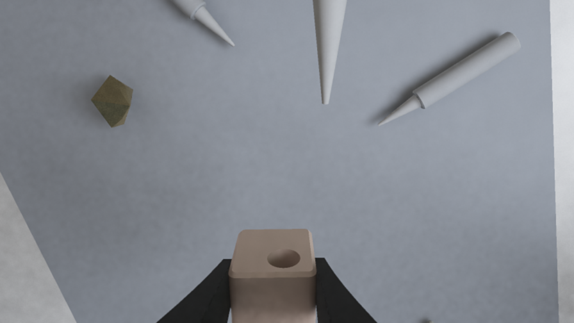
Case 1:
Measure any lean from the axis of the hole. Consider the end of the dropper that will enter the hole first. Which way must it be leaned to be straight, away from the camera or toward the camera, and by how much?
Toward the camera, 8.5°
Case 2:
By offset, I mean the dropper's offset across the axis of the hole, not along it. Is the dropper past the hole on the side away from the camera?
No
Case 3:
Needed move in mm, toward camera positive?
-7.7 mm
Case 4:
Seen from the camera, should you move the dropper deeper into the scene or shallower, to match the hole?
Deeper
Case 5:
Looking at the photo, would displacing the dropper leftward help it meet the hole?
Yes
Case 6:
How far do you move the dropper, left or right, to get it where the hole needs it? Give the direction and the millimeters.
13.8 mm left
